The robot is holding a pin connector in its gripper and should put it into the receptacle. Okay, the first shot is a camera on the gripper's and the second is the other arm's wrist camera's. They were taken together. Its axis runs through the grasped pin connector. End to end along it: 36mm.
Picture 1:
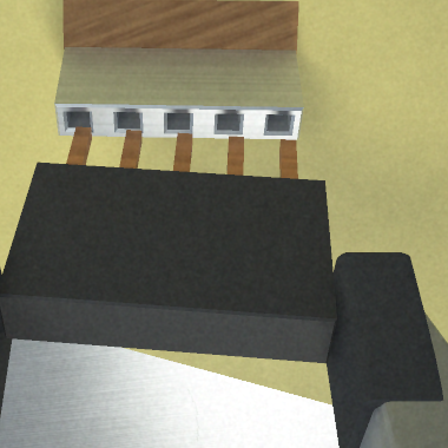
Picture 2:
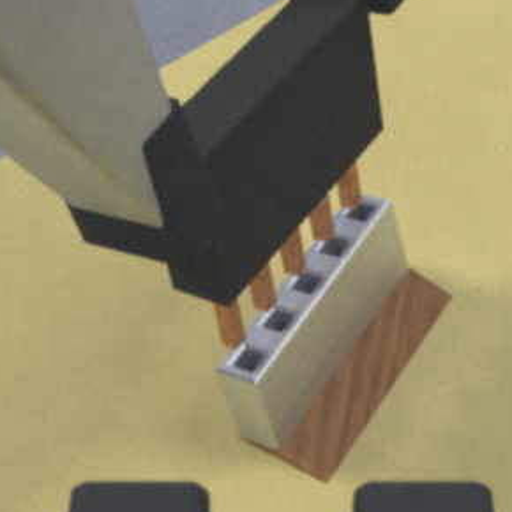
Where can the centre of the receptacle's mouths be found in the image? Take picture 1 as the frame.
(178, 123)
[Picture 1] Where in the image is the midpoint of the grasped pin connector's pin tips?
(185, 139)
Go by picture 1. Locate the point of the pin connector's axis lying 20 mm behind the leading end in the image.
(174, 234)
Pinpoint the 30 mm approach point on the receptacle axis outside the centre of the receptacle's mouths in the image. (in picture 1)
(175, 280)
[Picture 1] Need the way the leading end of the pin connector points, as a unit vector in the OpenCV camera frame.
[0.09, -0.63, 0.77]
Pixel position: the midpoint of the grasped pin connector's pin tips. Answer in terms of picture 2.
(295, 269)
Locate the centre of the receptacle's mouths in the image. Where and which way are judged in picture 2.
(306, 280)
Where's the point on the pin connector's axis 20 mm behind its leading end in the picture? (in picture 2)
(275, 160)
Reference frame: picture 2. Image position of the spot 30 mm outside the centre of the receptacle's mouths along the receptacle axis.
(256, 120)
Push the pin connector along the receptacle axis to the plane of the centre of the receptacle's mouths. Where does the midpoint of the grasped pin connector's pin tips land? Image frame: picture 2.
(300, 285)
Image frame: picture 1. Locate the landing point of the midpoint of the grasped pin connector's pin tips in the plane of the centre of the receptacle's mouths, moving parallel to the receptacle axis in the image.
(185, 125)
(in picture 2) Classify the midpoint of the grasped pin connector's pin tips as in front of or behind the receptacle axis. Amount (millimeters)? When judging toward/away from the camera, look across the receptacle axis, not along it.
in front, 1 mm
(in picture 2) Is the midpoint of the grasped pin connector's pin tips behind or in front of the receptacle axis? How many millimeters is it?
in front, 1 mm
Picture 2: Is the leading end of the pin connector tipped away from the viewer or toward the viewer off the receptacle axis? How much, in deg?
0°
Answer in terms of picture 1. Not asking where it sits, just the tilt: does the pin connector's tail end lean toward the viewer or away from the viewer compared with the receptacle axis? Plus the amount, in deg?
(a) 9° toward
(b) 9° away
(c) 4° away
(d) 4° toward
d
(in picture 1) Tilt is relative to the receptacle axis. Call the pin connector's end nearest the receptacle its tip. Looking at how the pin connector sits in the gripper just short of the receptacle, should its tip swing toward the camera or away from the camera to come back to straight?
Its tip should swing 4° toward the camera.
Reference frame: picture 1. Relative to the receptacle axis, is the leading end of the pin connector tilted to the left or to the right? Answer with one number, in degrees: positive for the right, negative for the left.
4
